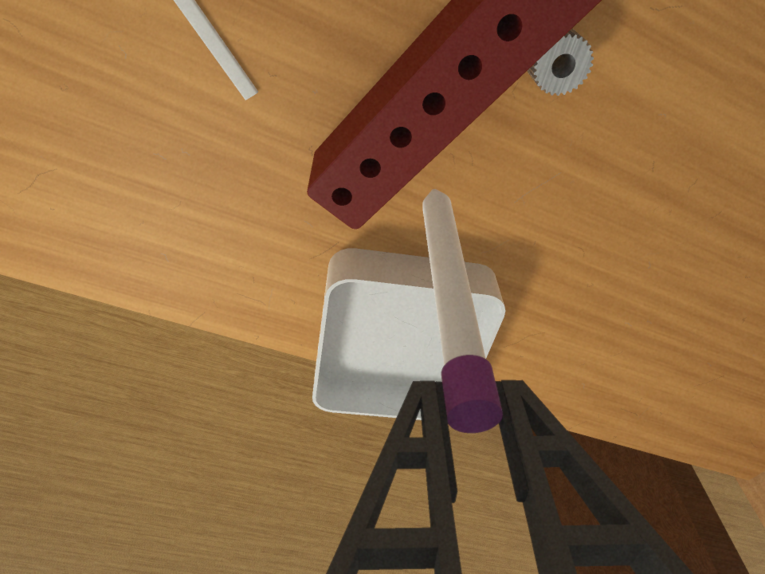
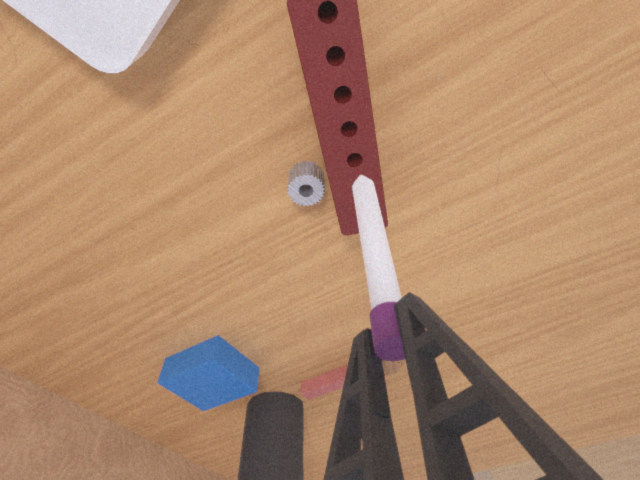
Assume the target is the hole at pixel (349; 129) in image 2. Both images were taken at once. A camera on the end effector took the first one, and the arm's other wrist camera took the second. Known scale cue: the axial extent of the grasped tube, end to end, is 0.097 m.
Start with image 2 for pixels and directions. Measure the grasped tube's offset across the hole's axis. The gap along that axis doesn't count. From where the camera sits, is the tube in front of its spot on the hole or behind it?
in front

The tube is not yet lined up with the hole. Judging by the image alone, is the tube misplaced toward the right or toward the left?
Toward the right

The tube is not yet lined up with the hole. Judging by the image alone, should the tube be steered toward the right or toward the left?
Toward the left
